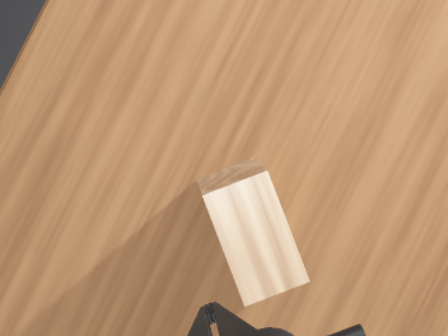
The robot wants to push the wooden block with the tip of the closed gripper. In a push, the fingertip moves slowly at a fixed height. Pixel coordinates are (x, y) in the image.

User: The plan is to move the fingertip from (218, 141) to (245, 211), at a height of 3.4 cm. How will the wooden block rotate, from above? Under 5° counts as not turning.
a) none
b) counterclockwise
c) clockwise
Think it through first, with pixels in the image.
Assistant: In the image, it goes mostly down.
The center of mass is at (250, 227).
The push's line passes through the center of mass.
Pushing down, through the center of mass, slides it with almost no turn.
Answer: a
